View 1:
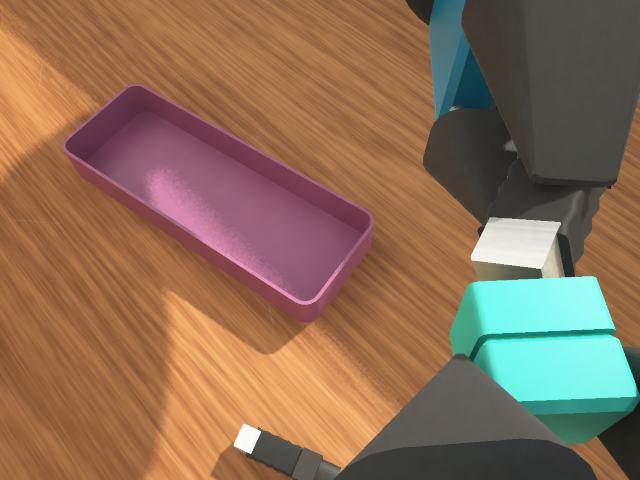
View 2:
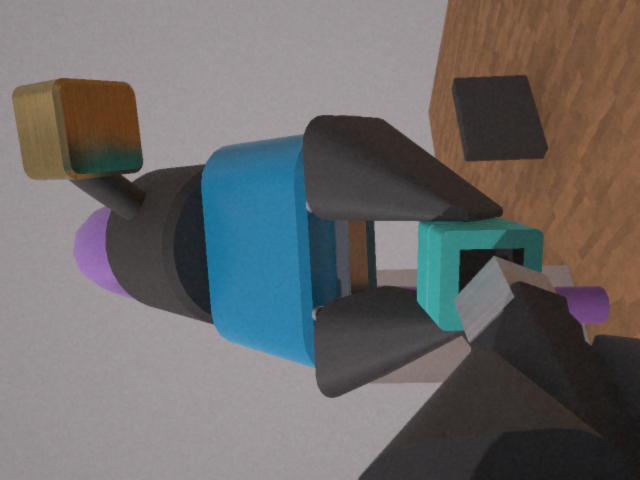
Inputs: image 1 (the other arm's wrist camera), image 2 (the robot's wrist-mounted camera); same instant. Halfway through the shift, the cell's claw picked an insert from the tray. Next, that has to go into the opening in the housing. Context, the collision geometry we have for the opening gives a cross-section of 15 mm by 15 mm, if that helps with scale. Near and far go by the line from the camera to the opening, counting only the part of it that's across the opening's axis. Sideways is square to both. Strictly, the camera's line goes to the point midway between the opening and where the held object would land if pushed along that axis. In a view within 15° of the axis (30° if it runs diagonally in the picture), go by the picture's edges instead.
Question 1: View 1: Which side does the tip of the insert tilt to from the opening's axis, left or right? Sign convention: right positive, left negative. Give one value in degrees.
-28.6

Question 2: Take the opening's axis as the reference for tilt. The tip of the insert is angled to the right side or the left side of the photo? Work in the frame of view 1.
It is angled to the left side.

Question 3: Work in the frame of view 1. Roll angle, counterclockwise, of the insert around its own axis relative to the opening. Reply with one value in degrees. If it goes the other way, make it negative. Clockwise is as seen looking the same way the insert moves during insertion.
-25.3

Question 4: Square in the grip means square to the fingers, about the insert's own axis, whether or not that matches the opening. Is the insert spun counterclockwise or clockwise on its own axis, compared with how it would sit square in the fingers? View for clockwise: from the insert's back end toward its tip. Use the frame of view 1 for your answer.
Clockwise

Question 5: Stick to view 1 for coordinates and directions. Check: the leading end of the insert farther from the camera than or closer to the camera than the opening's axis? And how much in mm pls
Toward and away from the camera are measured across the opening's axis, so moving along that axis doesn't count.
0 mm
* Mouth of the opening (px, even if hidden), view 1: (516, 308)
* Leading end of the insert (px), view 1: (511, 286)
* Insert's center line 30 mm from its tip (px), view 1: (552, 189)
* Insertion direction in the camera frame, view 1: [0.02, 0.83, -0.56]
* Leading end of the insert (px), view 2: (498, 286)
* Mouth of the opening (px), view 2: (490, 280)
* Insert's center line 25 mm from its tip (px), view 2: (542, 381)
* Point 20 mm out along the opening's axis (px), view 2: (528, 304)
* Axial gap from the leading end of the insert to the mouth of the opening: 5 mm
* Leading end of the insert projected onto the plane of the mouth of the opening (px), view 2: (490, 280)
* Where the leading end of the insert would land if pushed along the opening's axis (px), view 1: (517, 308)
